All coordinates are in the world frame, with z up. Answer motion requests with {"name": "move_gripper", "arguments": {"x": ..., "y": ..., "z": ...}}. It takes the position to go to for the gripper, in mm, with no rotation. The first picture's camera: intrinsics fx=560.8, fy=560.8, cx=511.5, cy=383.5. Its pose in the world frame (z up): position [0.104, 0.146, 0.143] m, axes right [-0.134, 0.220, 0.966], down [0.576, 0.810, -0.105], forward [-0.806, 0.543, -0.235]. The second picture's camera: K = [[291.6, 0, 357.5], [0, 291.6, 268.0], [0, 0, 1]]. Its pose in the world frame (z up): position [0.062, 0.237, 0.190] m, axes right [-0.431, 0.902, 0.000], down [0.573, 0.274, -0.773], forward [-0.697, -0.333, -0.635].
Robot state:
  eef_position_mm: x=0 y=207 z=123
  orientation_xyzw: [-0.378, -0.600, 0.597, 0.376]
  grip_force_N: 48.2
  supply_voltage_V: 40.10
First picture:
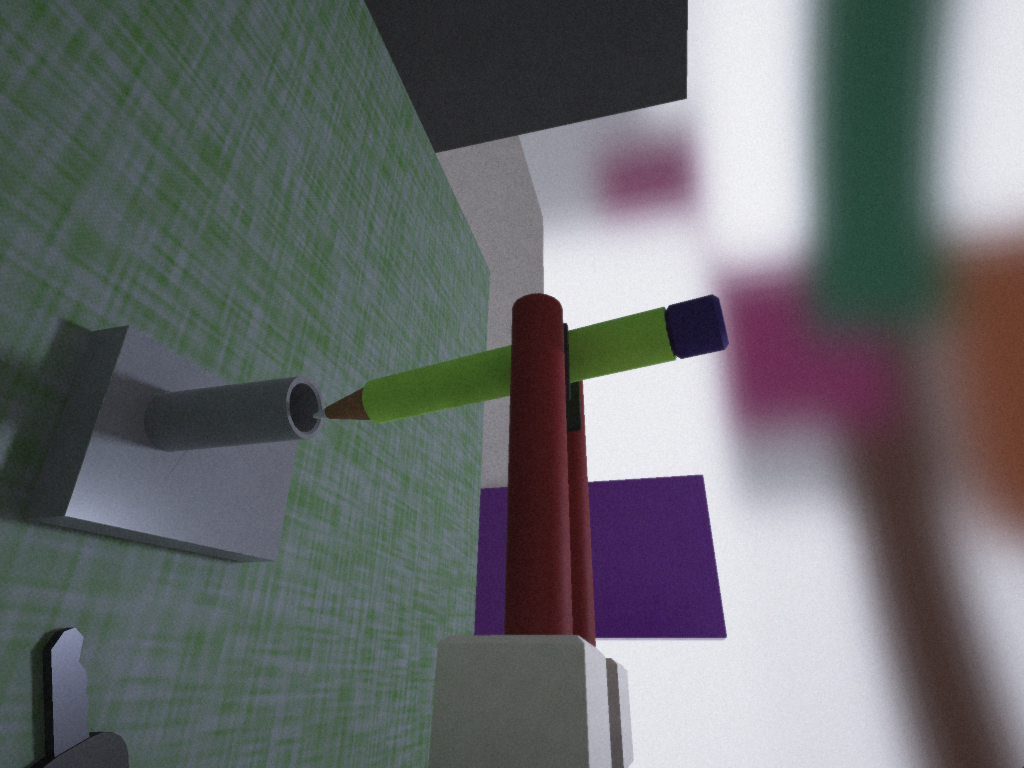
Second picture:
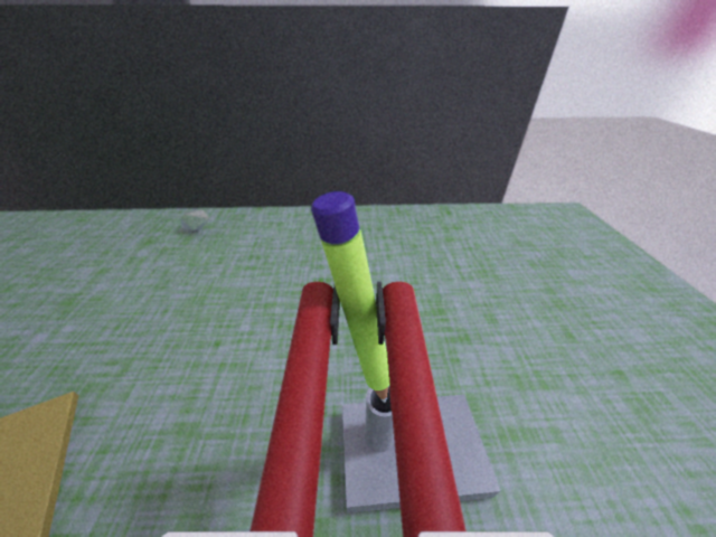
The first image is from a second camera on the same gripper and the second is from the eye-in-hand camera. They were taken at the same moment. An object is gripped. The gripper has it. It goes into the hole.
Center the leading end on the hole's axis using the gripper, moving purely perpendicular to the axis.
{"name": "move_gripper", "arguments": {"x": -2, "y": 206, "z": 123}}
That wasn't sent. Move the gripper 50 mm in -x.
{"name": "move_gripper", "arguments": {"x": -50, "y": 207, "z": 123}}
